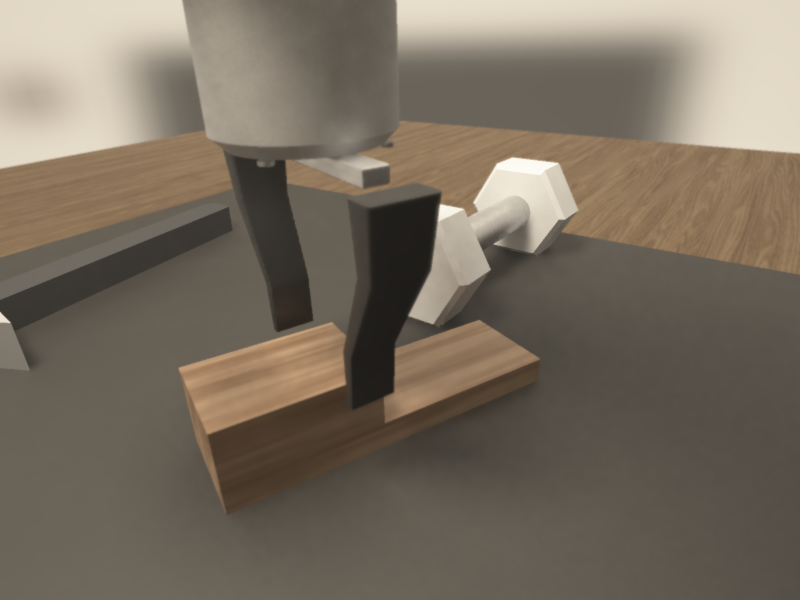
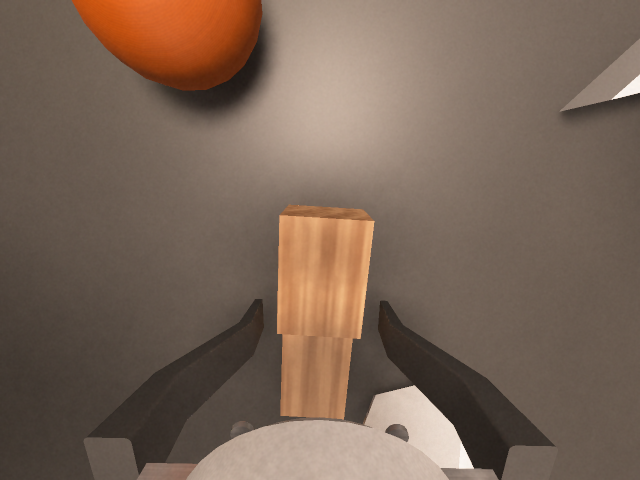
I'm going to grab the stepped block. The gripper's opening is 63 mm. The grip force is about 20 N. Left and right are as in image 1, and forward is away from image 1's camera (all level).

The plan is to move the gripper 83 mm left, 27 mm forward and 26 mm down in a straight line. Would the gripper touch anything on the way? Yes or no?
Yes
